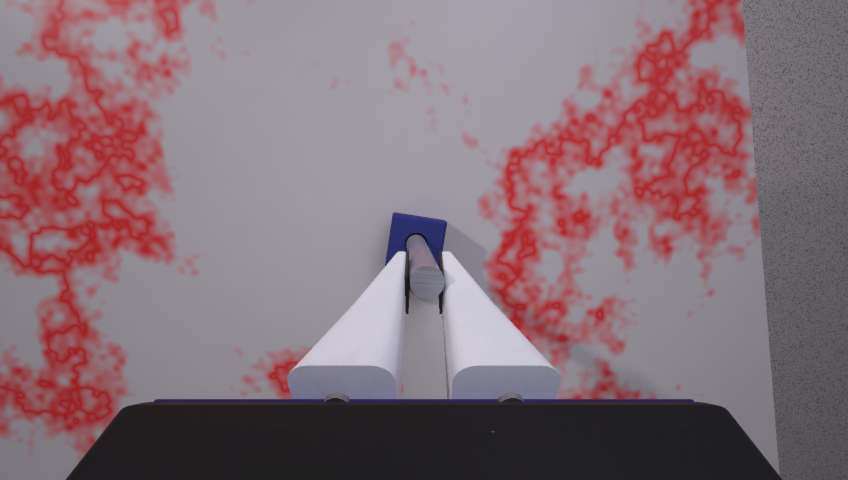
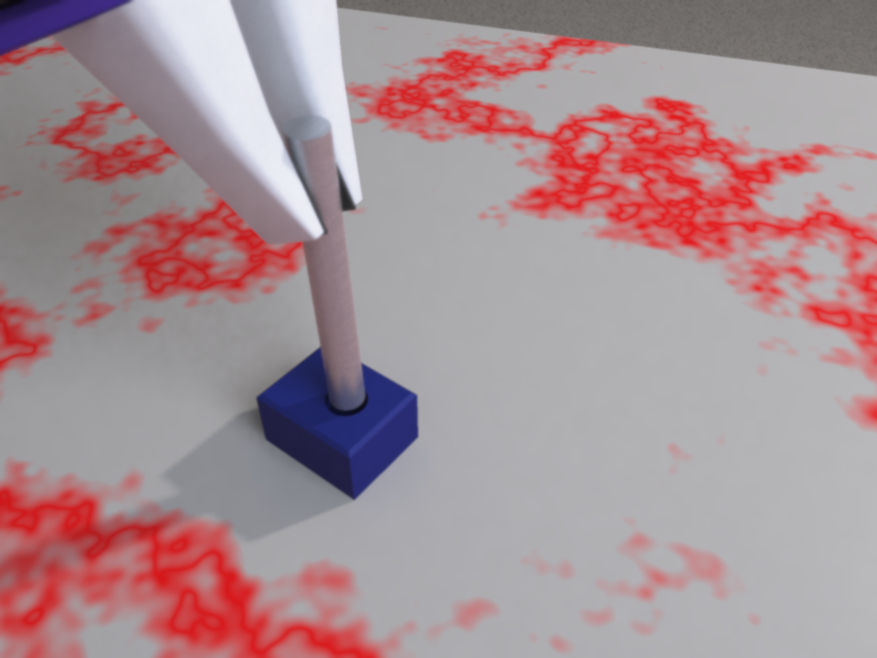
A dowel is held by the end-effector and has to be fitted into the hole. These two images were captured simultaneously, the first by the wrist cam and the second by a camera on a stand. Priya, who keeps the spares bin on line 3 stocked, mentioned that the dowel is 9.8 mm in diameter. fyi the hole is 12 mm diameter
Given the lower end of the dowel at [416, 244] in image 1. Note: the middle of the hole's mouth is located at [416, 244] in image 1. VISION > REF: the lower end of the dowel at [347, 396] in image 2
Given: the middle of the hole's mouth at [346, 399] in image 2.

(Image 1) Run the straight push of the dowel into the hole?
Yes. It's lined up and straight, so push it straight in.
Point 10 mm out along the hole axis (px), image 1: [416, 247]
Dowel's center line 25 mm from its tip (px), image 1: [418, 251]
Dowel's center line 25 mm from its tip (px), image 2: [337, 331]
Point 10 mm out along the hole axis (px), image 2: [343, 374]
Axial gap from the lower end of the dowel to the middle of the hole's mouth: 1 mm
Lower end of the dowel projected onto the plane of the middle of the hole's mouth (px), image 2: [347, 400]
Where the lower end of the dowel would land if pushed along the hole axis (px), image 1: [416, 243]
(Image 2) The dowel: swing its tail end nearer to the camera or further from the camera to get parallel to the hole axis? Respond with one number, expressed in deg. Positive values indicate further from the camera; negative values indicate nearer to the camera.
+1
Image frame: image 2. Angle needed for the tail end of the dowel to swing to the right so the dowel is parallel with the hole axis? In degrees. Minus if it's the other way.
+1
